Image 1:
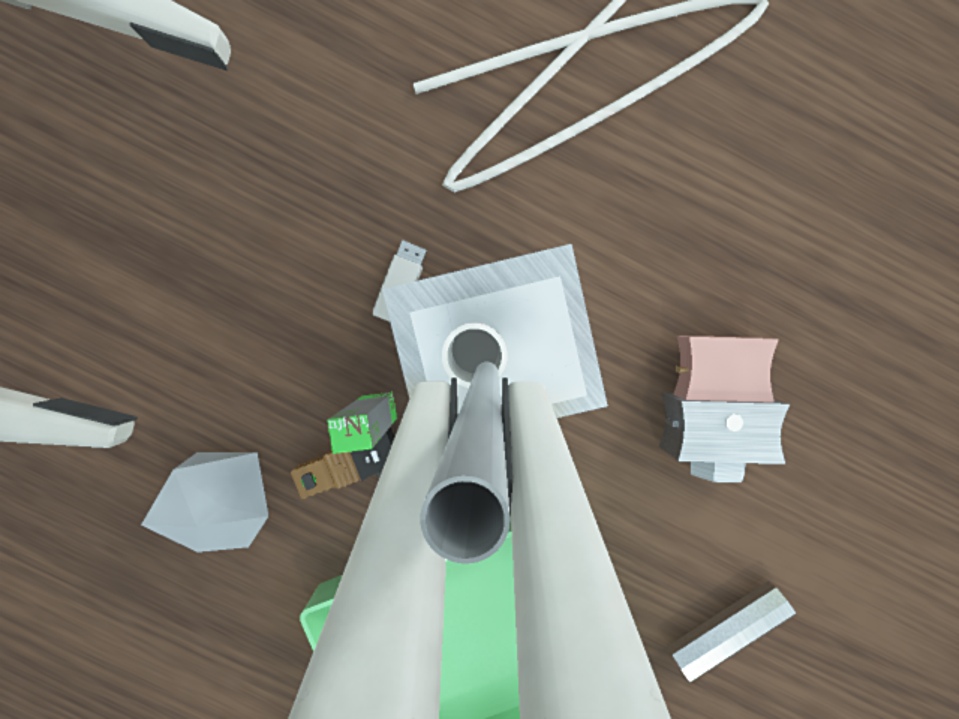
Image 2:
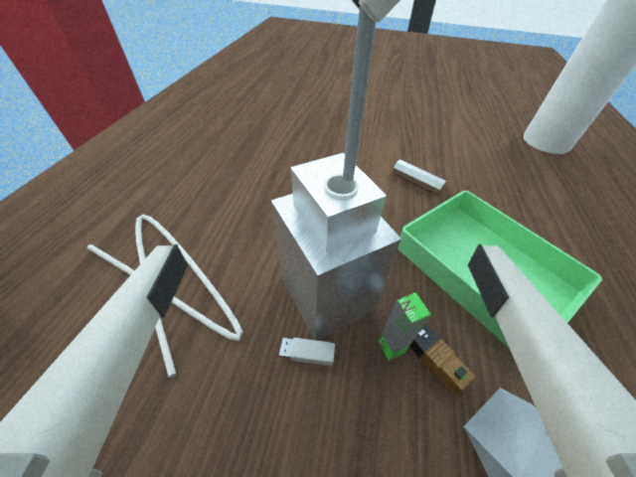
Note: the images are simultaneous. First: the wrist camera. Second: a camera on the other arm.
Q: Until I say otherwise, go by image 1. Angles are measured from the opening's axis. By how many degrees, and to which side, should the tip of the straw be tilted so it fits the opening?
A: 2° to the left
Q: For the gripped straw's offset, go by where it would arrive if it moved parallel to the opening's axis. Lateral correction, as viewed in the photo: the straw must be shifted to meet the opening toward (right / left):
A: Left
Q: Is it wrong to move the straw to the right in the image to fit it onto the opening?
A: Yes
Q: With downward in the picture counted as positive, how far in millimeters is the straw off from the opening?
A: +5.2 mm
